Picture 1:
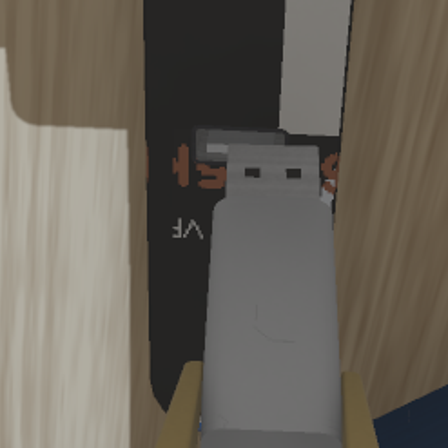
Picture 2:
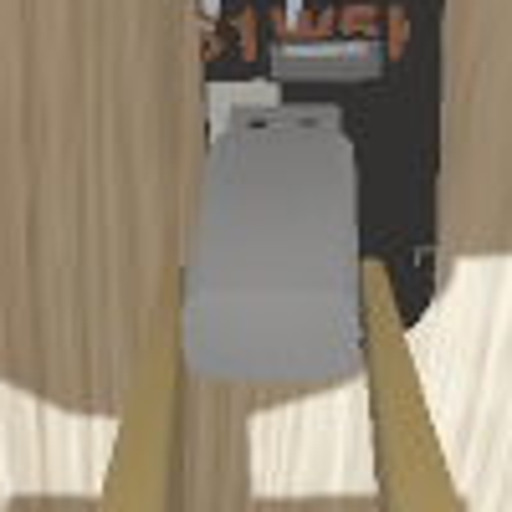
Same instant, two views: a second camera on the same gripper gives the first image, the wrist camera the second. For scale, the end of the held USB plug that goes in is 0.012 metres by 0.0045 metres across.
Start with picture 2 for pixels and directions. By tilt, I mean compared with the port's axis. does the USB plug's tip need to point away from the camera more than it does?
no
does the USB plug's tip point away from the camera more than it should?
yes
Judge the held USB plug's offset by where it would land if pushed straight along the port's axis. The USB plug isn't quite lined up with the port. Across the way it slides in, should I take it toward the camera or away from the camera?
toward
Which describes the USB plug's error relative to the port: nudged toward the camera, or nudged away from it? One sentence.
It's nudged away from the camera.
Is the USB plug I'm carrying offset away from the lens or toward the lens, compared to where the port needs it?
It's offset away from the lens.
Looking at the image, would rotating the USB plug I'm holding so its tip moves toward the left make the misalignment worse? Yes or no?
No
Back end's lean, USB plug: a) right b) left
b
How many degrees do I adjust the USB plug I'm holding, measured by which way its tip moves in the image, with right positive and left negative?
-2.0°
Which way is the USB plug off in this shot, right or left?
It's off to the left.
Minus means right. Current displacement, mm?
5 mm
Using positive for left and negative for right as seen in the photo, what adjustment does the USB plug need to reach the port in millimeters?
-5 mm
